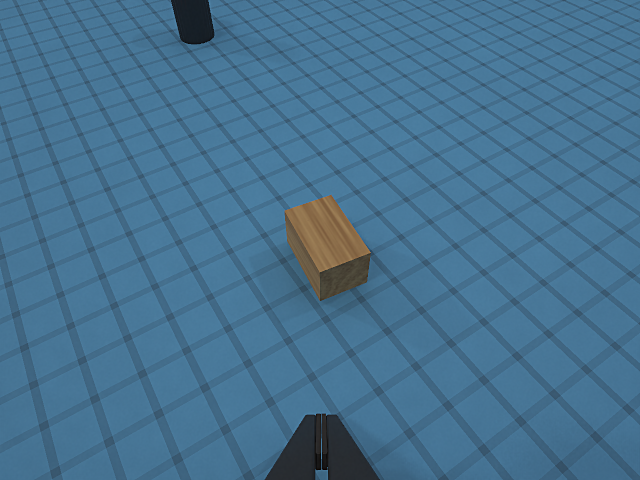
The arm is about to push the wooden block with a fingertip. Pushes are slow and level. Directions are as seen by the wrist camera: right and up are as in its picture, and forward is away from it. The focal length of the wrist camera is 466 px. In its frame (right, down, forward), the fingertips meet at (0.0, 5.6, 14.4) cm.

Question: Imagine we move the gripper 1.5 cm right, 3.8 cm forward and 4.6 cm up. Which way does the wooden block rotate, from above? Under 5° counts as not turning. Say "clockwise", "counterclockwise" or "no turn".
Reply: counterclockwise
